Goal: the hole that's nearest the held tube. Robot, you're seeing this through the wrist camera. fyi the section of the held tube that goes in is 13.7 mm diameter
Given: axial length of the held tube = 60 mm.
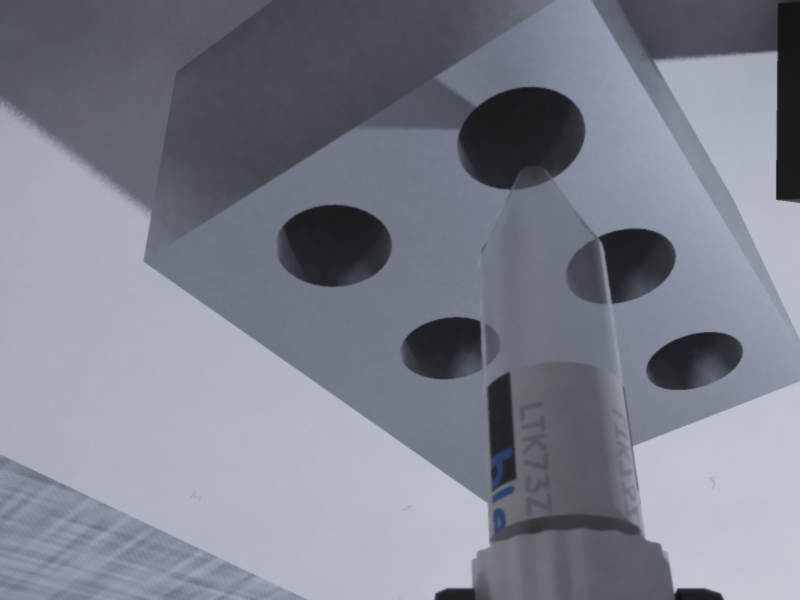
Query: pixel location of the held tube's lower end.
[532, 175]

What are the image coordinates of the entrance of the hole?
[521, 141]

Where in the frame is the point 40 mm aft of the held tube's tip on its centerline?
[562, 500]

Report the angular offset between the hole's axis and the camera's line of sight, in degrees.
40°

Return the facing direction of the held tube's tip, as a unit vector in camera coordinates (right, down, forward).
[0.02, -0.83, 0.56]

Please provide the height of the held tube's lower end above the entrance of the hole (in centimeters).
0.6 cm

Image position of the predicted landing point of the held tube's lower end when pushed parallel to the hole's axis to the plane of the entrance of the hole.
[524, 141]

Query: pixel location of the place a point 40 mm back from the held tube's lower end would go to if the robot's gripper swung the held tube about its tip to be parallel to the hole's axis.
[609, 474]

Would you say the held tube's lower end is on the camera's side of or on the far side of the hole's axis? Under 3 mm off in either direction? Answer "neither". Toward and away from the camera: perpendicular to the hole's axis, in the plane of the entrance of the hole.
neither

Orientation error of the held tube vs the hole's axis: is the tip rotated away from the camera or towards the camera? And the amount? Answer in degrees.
Towards, 6°

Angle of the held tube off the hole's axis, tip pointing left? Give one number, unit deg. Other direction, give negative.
-7

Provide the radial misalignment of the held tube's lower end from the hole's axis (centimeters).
0.0 cm
